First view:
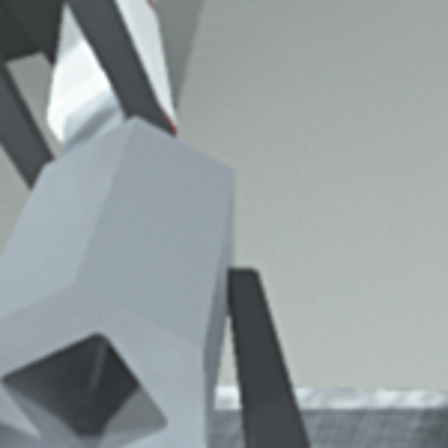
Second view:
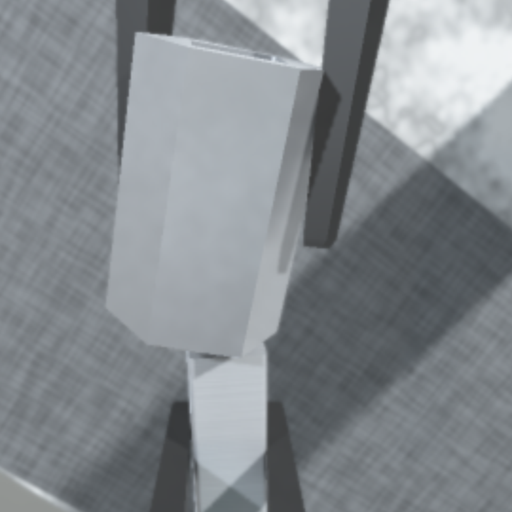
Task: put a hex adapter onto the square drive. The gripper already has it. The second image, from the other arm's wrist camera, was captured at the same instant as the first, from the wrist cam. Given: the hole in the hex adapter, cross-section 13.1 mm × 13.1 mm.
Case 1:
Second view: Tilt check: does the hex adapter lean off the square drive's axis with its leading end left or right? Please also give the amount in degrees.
left, 11.5°

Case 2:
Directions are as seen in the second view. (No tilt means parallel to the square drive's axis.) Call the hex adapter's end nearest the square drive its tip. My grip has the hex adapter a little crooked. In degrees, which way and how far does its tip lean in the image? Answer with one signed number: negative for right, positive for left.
11.5°

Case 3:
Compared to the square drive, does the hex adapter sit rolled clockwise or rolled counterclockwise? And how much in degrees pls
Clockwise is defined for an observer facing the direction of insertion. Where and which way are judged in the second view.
clockwise, 2.0°

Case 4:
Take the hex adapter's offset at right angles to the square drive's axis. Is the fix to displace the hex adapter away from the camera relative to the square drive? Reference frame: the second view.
Yes

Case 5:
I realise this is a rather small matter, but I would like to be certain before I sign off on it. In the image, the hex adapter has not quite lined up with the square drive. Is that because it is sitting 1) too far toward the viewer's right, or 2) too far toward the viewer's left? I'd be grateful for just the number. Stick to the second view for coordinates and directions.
2

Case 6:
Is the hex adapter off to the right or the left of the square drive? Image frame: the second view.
It's off to the left.
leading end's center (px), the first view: [141, 215]
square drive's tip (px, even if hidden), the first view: [115, 234]
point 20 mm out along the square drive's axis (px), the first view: [116, 299]
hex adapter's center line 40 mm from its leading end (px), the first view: [85, 398]
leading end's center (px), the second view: [192, 321]
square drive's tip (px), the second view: [224, 341]
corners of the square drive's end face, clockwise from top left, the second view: [185, 329], [256, 324], [267, 354], [189, 359]
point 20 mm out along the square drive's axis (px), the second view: [221, 223]
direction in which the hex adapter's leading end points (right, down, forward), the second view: [-0.18, 0.87, 0.46]
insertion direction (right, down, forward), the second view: [0.02, 0.88, 0.47]
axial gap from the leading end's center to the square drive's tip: 4.7 mm
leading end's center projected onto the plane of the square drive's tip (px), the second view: [193, 347]
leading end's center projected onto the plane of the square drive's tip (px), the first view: [140, 202]
